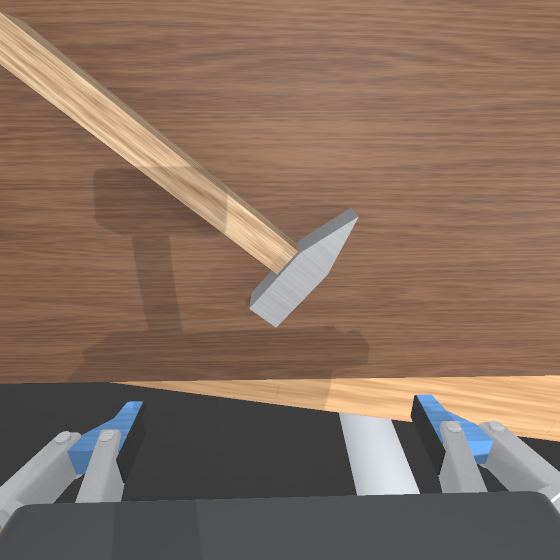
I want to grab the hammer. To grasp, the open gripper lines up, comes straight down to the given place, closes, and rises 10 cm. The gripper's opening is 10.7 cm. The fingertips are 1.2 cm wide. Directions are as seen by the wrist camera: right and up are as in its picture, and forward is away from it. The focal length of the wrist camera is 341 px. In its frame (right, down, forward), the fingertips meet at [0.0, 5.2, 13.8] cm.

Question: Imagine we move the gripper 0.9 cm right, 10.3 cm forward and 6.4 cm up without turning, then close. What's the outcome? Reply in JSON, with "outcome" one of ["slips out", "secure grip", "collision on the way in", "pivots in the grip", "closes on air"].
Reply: {"outcome": "secure grip"}

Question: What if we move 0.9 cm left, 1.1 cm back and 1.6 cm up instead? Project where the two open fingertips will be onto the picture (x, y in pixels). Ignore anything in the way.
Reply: [113, 381] and [400, 374]

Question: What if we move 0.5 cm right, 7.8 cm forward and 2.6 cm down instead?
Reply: [203, 406] and [371, 402]

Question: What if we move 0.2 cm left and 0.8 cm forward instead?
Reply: [150, 404] and [399, 398]

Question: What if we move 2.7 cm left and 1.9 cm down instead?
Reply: [81, 460] and [345, 453]

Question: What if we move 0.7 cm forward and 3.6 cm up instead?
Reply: [154, 321] and [405, 315]

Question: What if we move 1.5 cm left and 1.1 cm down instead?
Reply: [109, 439] and [374, 433]

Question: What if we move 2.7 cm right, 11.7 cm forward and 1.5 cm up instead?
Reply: [244, 331] and [387, 327]
